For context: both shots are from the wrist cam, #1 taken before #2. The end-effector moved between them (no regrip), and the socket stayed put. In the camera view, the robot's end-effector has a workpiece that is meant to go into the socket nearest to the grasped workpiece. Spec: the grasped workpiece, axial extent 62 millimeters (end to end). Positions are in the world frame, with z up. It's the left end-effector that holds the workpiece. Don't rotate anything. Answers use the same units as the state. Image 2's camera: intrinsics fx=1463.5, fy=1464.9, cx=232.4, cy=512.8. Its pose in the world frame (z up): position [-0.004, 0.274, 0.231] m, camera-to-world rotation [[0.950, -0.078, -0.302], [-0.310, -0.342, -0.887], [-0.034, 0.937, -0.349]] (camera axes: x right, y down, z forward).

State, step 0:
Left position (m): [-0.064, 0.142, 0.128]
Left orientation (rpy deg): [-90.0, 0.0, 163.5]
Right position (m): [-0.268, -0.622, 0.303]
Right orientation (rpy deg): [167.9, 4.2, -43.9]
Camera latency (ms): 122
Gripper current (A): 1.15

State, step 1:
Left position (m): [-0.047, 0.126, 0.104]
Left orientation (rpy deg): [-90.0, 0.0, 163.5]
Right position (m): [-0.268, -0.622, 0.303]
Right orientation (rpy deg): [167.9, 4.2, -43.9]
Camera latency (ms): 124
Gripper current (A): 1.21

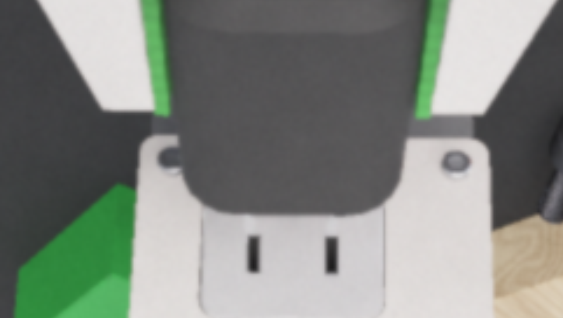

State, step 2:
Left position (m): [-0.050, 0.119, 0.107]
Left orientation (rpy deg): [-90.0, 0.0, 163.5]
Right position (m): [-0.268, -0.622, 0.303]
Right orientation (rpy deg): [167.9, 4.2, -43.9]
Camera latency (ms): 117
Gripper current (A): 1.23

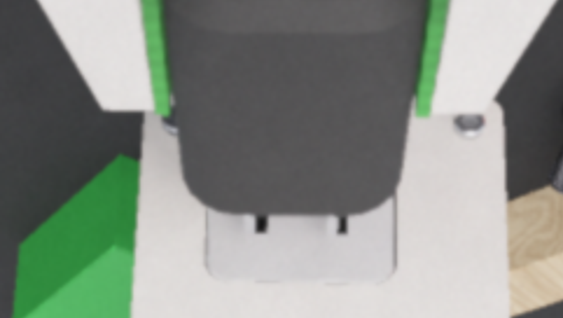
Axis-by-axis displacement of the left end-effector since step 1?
[-0.003, -0.007, 0.003]
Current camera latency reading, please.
117 ms
